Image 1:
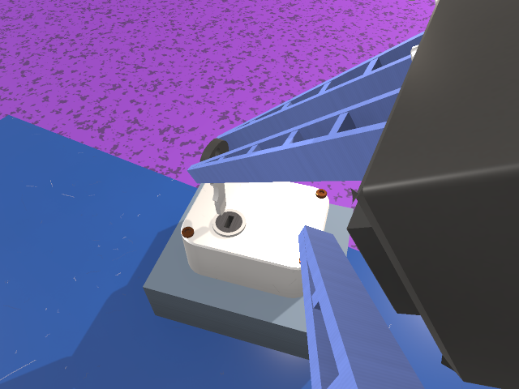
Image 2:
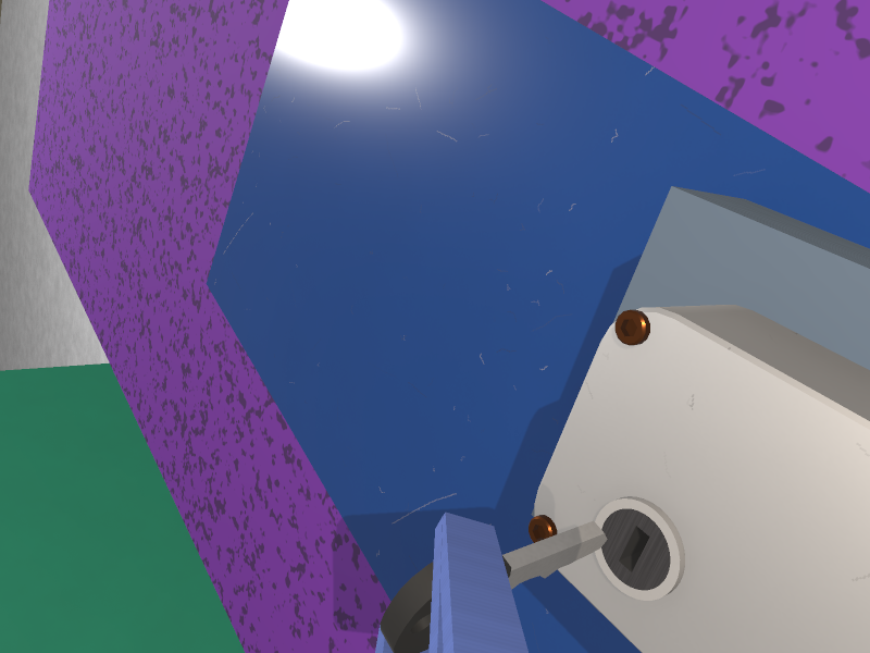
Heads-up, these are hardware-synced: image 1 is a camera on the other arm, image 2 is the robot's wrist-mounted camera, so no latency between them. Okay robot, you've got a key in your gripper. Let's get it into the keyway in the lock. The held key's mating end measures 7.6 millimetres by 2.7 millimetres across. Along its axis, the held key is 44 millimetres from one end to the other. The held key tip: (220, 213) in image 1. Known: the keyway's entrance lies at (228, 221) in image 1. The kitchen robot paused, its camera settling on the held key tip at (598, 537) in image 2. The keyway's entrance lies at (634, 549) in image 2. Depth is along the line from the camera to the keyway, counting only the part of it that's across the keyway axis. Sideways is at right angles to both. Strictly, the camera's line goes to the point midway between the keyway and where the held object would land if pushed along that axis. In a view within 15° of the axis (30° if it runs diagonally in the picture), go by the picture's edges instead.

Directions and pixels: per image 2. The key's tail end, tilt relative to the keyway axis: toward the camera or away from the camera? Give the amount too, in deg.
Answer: 0°

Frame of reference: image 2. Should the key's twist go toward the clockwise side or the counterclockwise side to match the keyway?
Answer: counterclockwise

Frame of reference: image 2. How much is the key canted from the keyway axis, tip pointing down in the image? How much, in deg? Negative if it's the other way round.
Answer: 0

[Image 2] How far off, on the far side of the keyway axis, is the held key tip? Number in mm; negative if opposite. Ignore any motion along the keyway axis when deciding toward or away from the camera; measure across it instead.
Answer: 1.9

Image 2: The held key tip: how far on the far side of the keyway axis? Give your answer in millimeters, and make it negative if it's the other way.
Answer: 1.9
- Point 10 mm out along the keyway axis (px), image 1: (227, 208)
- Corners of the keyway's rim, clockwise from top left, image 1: (228, 215), (234, 216), (229, 228), (223, 227)
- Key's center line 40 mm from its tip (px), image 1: (213, 151)
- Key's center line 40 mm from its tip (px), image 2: (417, 611)
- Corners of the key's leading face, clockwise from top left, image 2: (596, 527), (607, 539), (600, 548), (590, 535)
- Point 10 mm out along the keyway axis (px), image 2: (599, 564)
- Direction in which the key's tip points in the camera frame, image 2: [0.75, -0.04, 0.66]
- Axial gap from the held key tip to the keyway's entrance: 5.0 mm
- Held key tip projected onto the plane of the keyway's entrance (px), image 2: (615, 530)
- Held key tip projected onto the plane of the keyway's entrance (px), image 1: (221, 219)

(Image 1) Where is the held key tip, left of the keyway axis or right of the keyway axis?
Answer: Left

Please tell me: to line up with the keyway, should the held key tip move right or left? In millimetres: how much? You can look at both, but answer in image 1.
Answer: Right, 3.8 mm
